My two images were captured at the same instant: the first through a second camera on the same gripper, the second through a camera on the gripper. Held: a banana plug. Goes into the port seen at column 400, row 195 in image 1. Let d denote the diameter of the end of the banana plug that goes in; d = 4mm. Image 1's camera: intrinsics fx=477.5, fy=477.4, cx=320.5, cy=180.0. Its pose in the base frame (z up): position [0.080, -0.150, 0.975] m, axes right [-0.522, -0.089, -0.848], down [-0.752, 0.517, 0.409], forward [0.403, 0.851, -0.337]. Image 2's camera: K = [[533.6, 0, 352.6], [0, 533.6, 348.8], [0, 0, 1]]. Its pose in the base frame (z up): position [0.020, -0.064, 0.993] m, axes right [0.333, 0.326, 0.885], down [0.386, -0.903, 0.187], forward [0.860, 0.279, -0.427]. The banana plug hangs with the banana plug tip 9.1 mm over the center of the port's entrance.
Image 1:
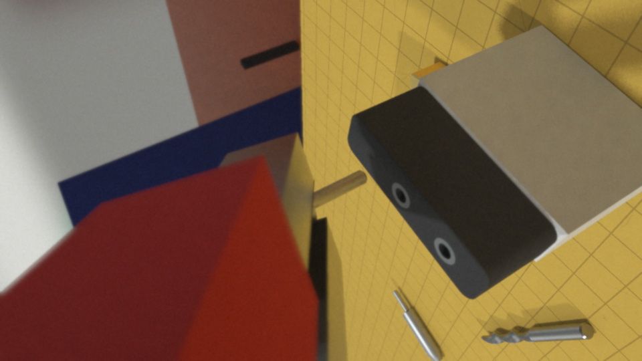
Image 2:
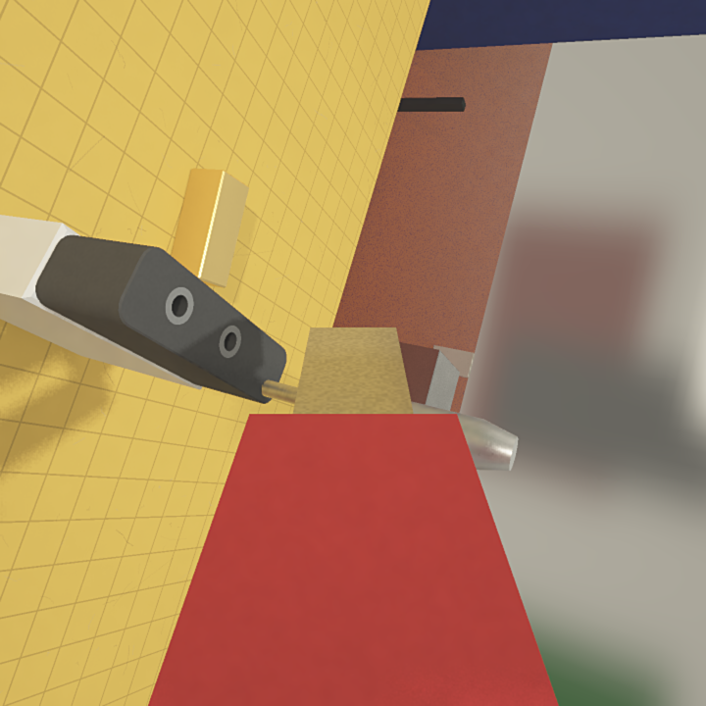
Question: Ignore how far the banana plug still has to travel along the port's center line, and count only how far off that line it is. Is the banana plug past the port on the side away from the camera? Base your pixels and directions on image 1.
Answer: No
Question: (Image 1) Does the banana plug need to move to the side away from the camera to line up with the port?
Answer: Yes
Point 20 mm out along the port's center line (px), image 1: (341, 226)
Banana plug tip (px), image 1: (364, 175)
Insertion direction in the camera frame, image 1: [0.85, -0.41, 0.34]
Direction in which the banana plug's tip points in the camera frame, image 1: [0.85, -0.41, 0.34]
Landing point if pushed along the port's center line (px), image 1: (391, 162)
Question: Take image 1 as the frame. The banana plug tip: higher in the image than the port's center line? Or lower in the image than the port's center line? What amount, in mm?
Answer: Higher, 9 mm
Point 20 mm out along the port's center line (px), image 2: (300, 357)
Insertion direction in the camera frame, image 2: [-0.88, -0.19, 0.43]
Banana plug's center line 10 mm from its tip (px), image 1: (332, 191)
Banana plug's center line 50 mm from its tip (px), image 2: (468, 441)
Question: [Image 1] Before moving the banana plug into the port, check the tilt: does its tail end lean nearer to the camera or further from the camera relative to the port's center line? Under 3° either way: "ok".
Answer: ok
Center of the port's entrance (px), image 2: (230, 341)
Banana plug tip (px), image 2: (264, 387)
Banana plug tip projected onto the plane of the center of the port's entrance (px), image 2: (234, 379)
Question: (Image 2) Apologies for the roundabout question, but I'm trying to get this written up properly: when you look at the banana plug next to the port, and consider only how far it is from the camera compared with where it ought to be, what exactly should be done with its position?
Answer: Move it closer to the camera
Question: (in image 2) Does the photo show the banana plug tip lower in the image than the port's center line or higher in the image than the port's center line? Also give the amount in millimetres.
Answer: Lower, 9 mm
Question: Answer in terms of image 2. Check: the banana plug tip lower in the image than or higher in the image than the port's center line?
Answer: Lower
